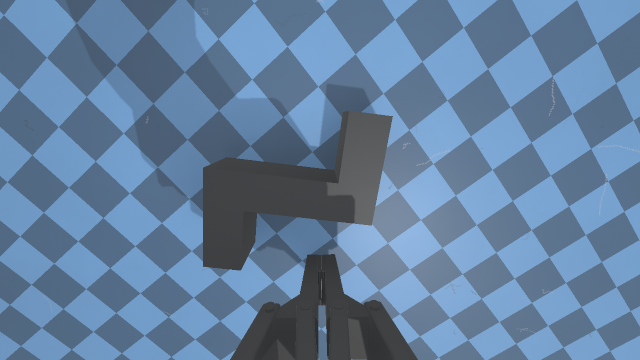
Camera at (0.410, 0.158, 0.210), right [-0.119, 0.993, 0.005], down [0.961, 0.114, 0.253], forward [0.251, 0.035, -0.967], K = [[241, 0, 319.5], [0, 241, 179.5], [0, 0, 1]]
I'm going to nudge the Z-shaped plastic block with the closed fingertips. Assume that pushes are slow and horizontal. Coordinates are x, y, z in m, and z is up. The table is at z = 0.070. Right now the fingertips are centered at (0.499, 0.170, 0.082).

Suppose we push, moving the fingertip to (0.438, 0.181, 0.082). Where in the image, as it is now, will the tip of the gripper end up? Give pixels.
(355, 176)

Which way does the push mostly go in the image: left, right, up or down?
up

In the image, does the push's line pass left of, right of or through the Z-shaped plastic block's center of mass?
Right of it

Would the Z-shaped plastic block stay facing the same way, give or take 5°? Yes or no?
No
